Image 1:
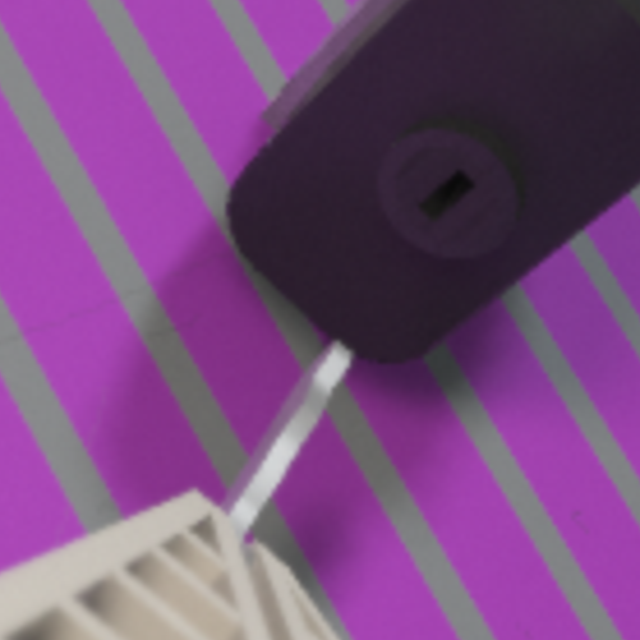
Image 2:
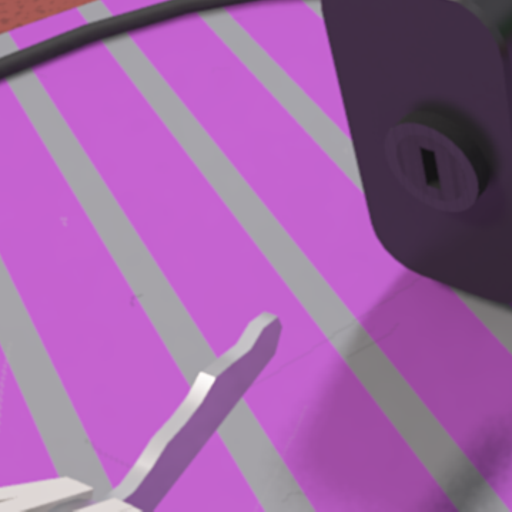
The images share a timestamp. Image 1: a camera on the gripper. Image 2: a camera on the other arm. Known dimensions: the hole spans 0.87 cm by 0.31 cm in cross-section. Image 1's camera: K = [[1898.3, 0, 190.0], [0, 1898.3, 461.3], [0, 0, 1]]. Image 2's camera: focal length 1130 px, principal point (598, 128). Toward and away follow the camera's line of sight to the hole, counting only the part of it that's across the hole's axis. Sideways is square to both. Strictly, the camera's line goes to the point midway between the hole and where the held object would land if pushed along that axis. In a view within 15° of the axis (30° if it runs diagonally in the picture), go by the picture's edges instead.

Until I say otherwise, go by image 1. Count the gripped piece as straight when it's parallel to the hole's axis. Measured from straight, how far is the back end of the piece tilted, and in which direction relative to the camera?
5°, away from the camera
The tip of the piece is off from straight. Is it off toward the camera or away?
toward
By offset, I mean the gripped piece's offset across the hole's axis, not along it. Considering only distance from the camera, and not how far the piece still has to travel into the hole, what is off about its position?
It is too close to the camera
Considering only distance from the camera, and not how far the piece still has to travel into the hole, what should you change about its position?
Move it farther from the camera
